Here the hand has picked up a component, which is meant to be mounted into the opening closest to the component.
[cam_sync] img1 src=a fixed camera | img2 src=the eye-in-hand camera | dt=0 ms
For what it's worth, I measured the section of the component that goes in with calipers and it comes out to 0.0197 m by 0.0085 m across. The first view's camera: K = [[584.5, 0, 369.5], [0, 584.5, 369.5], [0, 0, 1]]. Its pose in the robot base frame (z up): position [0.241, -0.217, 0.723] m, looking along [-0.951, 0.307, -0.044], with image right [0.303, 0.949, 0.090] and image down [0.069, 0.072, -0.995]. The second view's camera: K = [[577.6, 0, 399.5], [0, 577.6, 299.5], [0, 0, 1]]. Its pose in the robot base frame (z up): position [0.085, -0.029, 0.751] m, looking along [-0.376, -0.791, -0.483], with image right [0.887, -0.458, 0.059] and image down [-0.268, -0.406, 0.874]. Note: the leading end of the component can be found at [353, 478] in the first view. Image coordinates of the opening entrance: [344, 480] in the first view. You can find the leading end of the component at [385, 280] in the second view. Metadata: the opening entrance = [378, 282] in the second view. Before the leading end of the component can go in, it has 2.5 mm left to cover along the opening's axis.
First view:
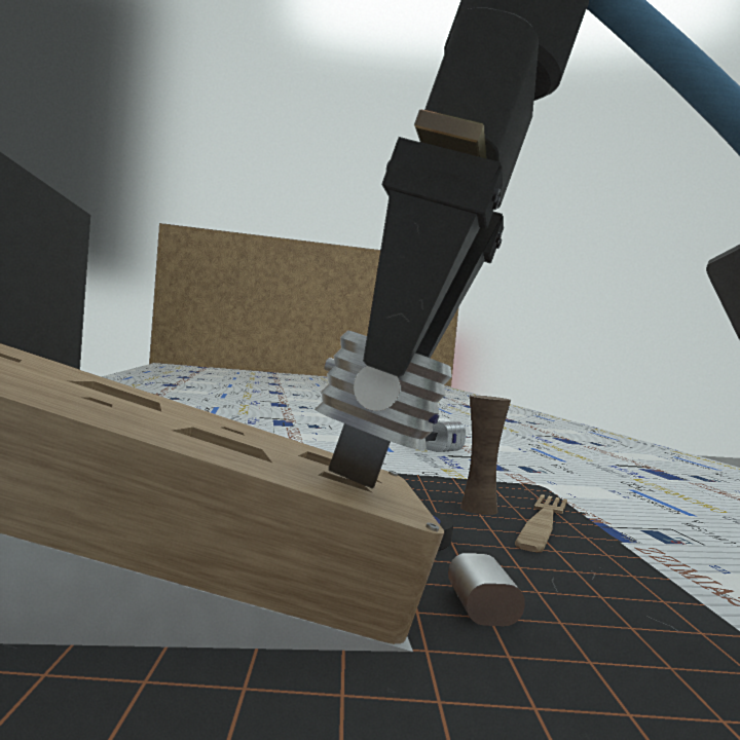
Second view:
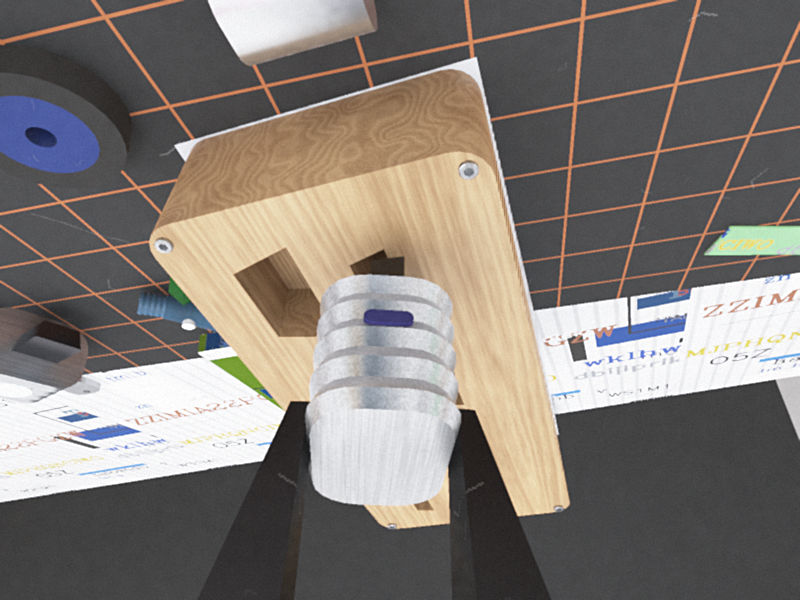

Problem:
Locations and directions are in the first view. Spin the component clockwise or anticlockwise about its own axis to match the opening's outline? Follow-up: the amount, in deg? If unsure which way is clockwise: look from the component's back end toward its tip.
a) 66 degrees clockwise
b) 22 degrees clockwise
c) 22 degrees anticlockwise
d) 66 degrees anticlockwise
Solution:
c

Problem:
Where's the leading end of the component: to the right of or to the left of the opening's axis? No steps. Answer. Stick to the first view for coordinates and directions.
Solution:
right

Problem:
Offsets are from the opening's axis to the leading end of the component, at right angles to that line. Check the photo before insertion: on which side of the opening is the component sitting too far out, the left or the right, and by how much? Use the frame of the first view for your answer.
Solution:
The right, 3 mm

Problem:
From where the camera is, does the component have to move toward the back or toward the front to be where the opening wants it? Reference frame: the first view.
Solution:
back
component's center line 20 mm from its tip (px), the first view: [370, 430]
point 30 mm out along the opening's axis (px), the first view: [369, 409]
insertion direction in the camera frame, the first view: [-0.33, 0.94, 0.01]
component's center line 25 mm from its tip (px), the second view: [383, 353]
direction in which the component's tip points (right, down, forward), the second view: [0.01, -0.73, 0.68]
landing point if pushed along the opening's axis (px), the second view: [385, 273]
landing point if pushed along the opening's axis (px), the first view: [350, 484]
